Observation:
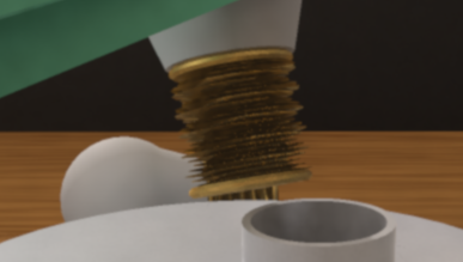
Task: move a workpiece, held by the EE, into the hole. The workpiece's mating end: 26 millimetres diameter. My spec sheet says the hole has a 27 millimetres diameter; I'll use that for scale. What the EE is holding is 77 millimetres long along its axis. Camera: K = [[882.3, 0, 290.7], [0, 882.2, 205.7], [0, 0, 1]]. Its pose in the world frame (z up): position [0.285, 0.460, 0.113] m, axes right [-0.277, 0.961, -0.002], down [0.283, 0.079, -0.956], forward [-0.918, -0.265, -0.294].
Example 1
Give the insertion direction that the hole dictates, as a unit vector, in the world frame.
[0.00, 0.00, -1.00]
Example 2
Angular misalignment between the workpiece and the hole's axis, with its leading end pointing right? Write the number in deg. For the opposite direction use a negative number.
9
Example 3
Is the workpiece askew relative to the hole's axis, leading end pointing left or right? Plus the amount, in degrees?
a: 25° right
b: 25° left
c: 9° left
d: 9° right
d
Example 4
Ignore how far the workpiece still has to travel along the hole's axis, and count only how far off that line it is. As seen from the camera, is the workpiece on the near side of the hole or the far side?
far
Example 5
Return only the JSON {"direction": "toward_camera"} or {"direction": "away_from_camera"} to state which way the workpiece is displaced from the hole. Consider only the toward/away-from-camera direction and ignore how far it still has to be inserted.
{"direction": "away_from_camera"}
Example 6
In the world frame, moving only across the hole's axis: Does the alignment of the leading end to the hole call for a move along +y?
yes
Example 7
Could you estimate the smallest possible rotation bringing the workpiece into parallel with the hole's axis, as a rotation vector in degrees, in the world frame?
[-14, 13, 0]
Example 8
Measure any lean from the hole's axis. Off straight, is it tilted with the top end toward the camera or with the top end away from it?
Top away
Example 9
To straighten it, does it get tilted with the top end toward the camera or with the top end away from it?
Top toward
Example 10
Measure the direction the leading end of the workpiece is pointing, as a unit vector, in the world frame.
[0.22, 0.23, -0.95]
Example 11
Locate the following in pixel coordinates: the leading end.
(251, 189)
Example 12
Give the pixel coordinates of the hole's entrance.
(318, 220)
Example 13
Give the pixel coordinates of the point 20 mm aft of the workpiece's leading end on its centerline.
(235, 90)
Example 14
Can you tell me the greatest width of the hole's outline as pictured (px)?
136
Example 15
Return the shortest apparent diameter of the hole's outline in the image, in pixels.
42
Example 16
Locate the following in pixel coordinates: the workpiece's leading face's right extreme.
(309, 179)
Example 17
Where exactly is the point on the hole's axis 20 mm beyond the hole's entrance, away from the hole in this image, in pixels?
(319, 120)
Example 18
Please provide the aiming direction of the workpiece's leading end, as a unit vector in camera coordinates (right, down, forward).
[0.16, 0.99, 0.01]
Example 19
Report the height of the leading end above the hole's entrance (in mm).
5
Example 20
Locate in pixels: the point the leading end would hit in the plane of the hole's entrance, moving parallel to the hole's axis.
(252, 214)
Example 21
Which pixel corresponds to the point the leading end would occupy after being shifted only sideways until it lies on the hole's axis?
(318, 194)
